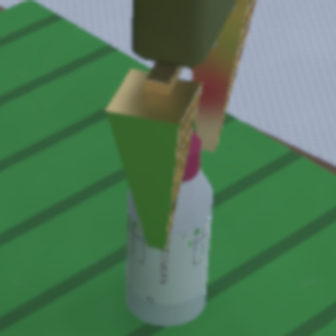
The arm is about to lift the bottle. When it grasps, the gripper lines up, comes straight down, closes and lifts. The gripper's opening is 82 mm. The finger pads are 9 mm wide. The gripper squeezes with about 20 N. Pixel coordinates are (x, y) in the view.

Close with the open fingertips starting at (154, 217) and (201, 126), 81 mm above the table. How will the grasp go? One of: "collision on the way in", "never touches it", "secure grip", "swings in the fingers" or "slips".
secure grip
